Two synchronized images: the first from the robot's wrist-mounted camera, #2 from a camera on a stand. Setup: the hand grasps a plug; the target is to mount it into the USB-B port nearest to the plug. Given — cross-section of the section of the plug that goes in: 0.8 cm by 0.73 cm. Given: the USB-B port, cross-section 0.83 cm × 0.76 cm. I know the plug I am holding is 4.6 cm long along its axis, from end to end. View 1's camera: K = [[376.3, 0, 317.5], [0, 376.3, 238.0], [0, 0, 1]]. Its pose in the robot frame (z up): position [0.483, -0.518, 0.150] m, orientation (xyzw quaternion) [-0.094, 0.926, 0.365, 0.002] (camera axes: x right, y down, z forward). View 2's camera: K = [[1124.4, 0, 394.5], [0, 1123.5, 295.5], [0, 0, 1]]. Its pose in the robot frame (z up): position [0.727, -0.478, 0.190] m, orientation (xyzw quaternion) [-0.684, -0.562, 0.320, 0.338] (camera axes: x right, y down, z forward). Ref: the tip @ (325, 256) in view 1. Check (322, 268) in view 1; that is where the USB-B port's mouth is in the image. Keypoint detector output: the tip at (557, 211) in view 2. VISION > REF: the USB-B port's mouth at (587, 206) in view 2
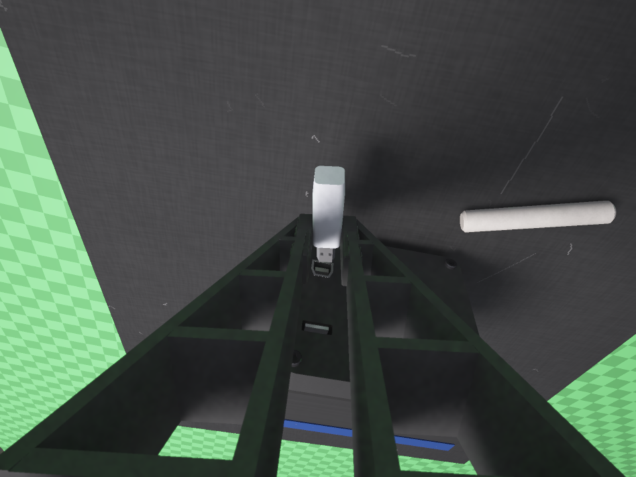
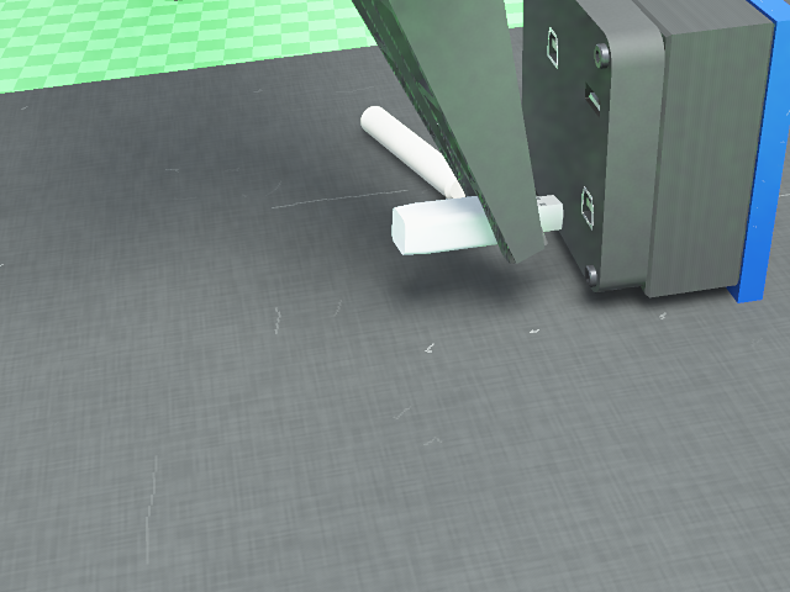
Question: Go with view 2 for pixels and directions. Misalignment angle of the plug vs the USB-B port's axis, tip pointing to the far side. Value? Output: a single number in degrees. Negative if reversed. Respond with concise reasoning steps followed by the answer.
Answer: If it were straight, the plug would be seen about 75° from end-on
It's seen about 65° from end-on
Its tail end leans 75 - 65 = 10° to the near side, so its tip points to the far side
So: 10
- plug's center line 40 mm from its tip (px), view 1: (329, 188)
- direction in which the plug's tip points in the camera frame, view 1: [-0.01, 0.66, 0.75]
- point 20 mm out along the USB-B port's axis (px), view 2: (517, 216)
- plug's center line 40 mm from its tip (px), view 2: (421, 228)
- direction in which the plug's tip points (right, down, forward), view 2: [0.95, -0.14, 0.28]
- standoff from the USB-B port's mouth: 8.7 mm
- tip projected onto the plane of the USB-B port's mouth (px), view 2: (587, 206)
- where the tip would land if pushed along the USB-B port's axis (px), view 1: (322, 268)
